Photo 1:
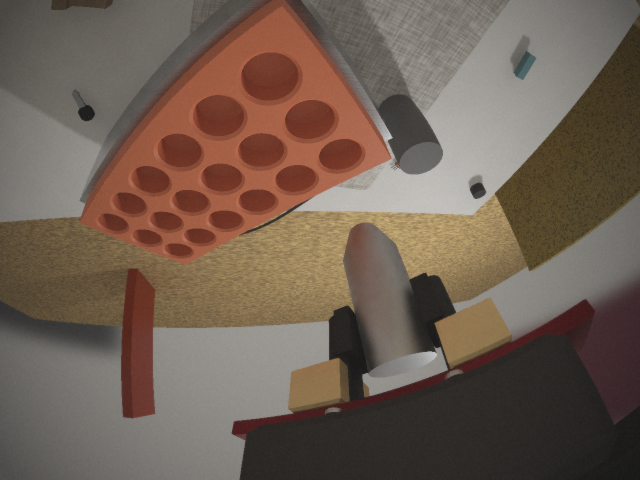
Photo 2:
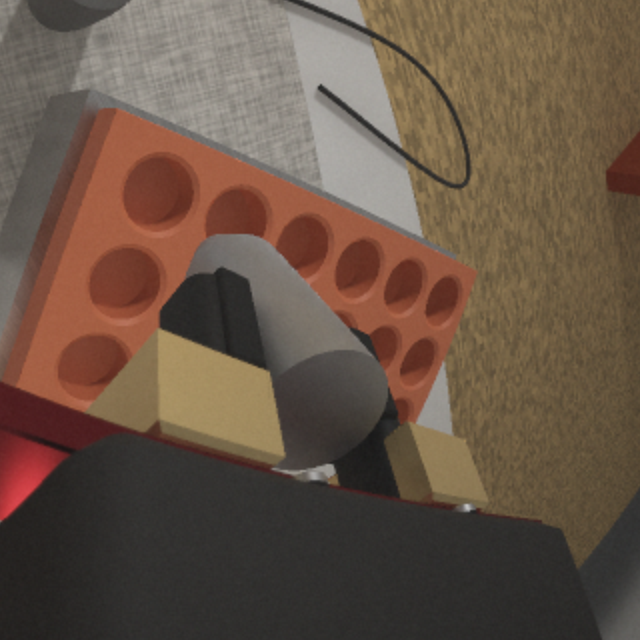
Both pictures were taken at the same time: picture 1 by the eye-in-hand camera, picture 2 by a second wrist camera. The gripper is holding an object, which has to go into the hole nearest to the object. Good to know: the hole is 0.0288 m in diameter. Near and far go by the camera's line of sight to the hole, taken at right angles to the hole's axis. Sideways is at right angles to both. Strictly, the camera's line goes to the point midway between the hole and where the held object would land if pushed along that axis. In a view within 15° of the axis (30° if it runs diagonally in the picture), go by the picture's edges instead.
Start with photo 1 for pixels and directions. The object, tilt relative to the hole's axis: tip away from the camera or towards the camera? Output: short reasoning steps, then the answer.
If it were straight, the object would be seen about 62° from end-on
It's seen about 48° from end-on
Its rear end leans 62 - 48 = 14° towards the camera, so its tip points away from the camera
Answer: Away
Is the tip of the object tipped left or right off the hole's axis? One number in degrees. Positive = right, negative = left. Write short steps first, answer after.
Tip at [362, 232]
50 mm back along its center line: [391, 323]
If it were straight, that would be at [385, 332]
The difference has a component of 7.0 px right
At about 2.42 px/mm, that's 7.0 / 2.42 = 2.9 mm
Its rear end leans asin(2.9 / 50) = 3° that way, so its tip points left
Answer: -3
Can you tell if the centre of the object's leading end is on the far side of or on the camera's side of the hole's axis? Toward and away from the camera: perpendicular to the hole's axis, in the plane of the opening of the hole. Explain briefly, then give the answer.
Photo 1: tip at [362, 232], hole at [341, 157]
Photo 2: tip at [218, 258], hole at [161, 195]
Let g be the gap along the axis, d the offset away from photo 1's camera, and s the offset to the right in photo 1
s ≈ 1.2 mm
In photo 1 it looks 38.5 mm out along the axis: 0.72 g + 0.69 d = 38.5
In photo 2 it looks 10.5 mm across the axis (down is positive): -0.95 d - 0.31 s = 10.5
Solving: g = 64.4 mm, d = -11.4 mm
Answer: Camera's side
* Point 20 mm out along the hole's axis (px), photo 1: [347, 179]
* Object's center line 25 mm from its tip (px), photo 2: [246, 300]
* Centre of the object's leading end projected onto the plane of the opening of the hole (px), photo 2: [140, 217]
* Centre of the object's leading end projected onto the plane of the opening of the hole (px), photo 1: [339, 144]
